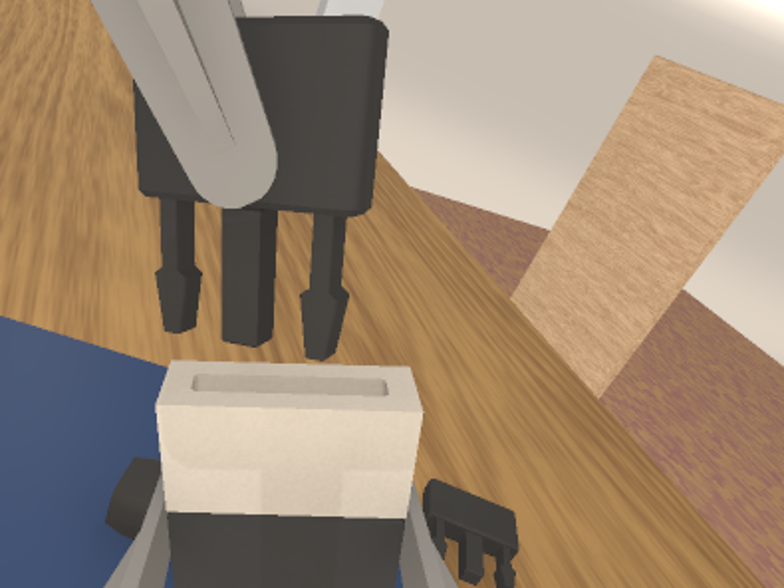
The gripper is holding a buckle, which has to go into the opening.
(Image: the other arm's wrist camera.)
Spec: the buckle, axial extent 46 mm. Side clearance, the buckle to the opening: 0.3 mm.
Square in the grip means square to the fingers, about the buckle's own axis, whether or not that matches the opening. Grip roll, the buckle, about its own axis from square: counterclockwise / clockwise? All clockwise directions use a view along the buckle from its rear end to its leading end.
clockwise

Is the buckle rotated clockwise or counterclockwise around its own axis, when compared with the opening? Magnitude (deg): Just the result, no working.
clockwise, 25°

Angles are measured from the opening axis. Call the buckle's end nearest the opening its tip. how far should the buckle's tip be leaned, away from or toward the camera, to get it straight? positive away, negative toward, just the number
+8°

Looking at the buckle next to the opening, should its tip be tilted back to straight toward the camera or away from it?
Its tip should be tilted back away from the camera.

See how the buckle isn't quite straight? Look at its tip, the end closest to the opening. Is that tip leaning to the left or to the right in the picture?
Left

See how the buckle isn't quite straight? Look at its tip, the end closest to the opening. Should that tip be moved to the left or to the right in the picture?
Right

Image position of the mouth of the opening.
[289, 384]

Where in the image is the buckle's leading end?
[247, 341]

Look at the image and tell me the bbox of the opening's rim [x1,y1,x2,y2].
[190, 373, 389, 396]

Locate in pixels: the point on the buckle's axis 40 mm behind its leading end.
[253, 69]

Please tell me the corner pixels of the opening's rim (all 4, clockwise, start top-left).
[194, 373], [385, 378], [389, 396], [190, 390]

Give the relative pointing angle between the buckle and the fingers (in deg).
27°

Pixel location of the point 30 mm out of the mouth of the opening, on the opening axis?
[295, 208]

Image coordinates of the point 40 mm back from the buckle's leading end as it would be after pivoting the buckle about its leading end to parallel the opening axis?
[244, 69]

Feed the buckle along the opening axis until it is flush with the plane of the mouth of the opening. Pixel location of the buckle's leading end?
[247, 382]
